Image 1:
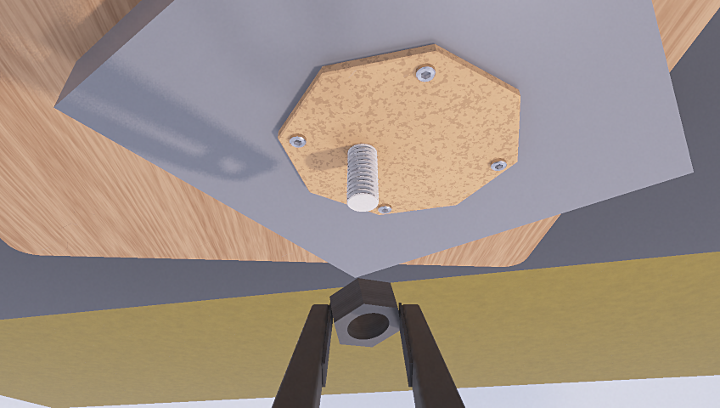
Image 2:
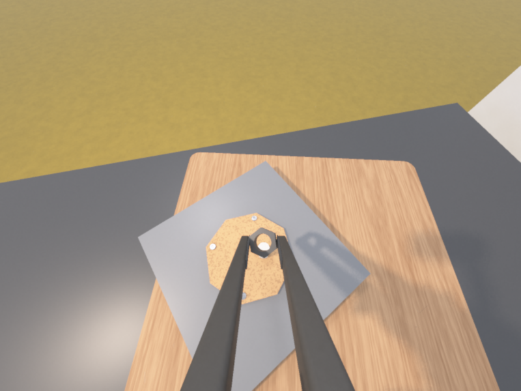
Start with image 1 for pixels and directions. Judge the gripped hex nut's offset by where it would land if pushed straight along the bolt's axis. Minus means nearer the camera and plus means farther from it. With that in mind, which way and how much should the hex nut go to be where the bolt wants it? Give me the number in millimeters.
+3 mm

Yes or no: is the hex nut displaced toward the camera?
Yes

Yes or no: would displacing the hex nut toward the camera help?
No

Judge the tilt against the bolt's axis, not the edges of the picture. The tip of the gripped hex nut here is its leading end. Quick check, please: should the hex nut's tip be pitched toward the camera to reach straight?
Yes

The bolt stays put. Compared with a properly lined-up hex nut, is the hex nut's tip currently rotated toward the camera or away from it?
The tip is rotated 17° away from the camera.

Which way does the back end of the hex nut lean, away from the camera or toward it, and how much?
Toward the camera, 17 degrees.

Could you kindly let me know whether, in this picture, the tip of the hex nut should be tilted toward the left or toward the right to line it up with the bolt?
The tip should be tilted toward the right.

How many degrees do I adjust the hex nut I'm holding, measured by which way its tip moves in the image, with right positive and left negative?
10°

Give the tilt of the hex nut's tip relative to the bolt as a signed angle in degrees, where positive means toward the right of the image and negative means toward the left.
-10°
